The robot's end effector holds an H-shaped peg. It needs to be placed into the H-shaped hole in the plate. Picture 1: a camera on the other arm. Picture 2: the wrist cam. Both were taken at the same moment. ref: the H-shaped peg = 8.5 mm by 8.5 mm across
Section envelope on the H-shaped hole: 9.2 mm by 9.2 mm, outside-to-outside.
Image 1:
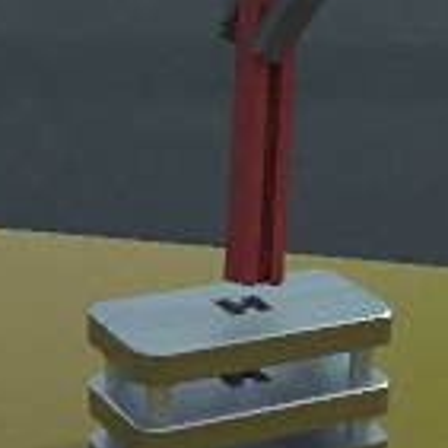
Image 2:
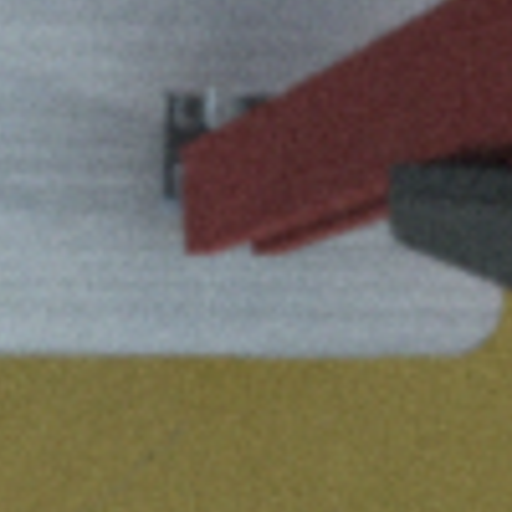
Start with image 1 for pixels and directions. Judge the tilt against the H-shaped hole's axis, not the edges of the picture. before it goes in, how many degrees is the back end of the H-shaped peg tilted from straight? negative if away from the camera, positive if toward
-14°

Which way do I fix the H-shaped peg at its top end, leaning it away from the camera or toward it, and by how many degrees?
Toward the camera, 14°

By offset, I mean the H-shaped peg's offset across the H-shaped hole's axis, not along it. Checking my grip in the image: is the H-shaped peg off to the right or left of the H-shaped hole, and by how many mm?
Right, 1.6 mm

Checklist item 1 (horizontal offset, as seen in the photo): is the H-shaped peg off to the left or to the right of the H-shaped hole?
Right

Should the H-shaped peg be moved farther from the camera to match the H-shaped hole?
Yes

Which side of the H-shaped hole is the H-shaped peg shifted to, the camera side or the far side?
The camera side, 3.6 mm.

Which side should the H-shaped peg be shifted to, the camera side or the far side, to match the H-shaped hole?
The far side, 3.6 mm.

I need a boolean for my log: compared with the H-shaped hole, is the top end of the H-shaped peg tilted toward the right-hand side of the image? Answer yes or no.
yes
